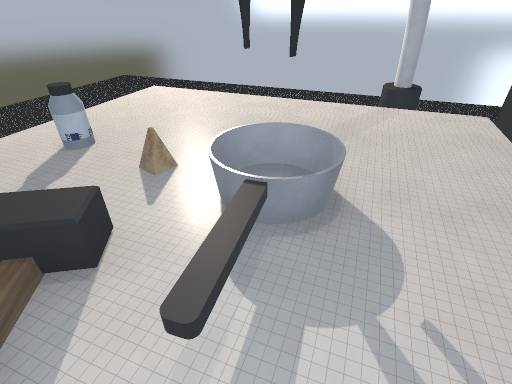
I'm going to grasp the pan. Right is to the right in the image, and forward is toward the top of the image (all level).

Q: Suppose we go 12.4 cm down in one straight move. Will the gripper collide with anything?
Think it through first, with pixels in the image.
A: Path of the gripper's tip: (267, 52) to (266, 142)
Height above the table: 13.8 cm to 1.4 cm
After 8.1 cm, a finger hits the pan at (289, 123).
Answer: Yes
